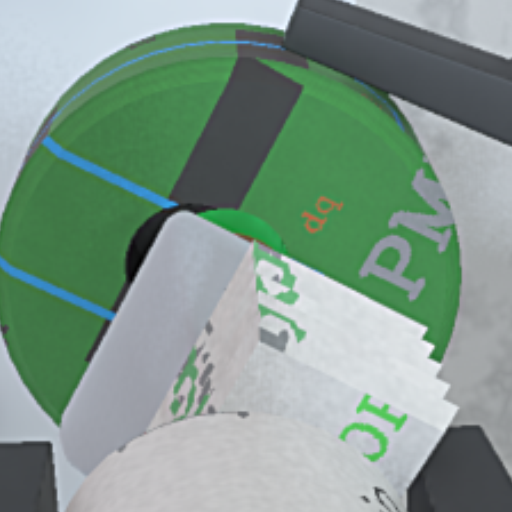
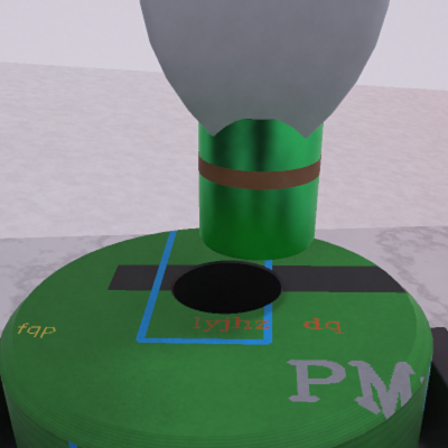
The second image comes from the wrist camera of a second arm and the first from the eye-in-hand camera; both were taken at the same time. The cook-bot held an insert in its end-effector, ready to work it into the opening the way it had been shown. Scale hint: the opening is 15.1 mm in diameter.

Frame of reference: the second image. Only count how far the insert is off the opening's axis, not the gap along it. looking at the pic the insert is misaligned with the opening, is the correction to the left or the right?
to the left

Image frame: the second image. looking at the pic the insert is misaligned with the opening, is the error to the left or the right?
to the right

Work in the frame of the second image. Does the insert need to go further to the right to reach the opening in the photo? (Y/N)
N

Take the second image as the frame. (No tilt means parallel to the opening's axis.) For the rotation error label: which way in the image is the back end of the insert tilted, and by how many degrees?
Right, 2°

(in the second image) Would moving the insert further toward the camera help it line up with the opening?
No

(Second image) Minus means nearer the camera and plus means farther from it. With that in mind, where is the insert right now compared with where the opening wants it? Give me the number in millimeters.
-2.3 mm
